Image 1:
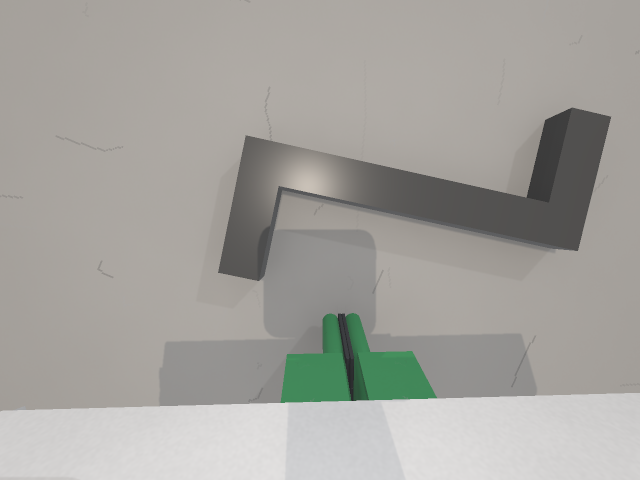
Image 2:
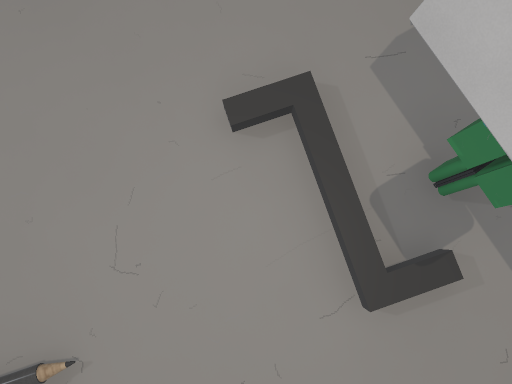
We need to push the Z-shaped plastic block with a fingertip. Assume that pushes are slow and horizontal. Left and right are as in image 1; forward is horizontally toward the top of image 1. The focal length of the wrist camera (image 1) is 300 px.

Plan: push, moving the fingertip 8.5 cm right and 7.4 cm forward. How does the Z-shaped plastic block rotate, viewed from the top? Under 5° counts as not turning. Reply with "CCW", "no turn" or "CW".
CCW
